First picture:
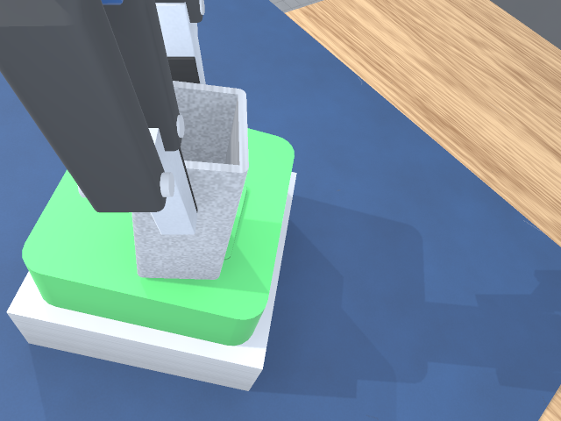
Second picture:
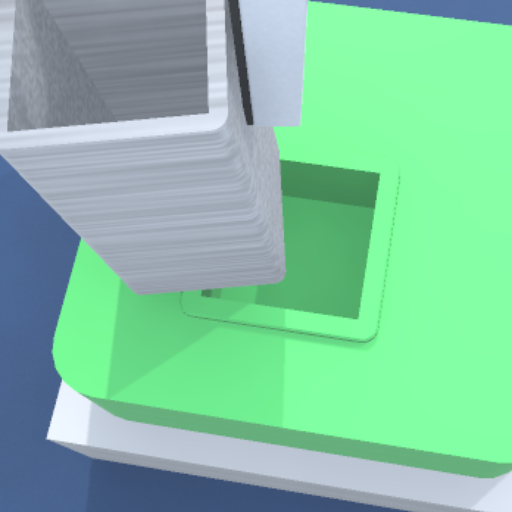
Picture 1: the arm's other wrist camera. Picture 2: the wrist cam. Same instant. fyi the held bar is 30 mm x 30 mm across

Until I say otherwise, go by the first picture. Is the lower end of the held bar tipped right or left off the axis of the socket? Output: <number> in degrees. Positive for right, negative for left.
0
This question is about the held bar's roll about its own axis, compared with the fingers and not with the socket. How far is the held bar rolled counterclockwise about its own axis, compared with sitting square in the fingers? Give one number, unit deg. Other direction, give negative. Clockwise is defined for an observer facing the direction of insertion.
4
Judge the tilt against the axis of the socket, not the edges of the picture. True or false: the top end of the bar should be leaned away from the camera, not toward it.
True
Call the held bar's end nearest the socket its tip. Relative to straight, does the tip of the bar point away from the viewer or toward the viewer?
away
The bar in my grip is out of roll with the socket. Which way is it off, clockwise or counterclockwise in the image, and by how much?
Counterclockwise, by 13°.
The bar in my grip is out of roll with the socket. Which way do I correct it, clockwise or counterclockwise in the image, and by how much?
Clockwise, by 13°.
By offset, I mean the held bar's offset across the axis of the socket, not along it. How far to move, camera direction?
16.8 mm away from the camera.
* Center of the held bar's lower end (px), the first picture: (181,242)
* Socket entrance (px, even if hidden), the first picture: (194,208)
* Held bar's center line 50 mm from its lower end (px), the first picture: (187,163)
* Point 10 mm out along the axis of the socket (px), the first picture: (196,194)
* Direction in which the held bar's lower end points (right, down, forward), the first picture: [-0.22, 0.52, 0.82]
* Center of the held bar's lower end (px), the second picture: (206,215)
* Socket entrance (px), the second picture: (292,233)
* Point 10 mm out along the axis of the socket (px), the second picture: (289,215)
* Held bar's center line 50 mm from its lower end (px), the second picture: (143,98)
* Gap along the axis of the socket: 0.9 mm
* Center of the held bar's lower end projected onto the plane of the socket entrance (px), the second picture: (207,217)
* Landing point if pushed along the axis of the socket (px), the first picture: (180,243)
